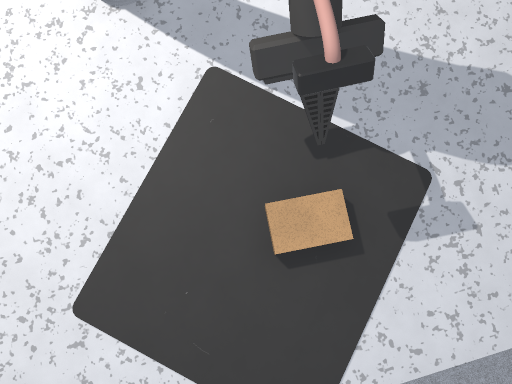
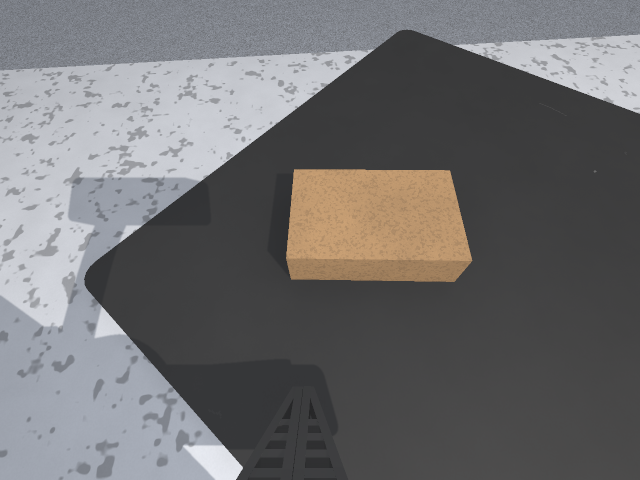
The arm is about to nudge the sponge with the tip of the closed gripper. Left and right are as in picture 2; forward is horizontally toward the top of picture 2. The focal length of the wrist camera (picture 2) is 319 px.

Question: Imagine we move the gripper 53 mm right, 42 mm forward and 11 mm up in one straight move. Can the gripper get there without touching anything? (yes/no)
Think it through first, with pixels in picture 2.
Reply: Path of the gripper's tip: (303, 392) to (415, 292)
Height above the table: 22 mm to 33 mm
Nothing is in the way.
Answer: yes
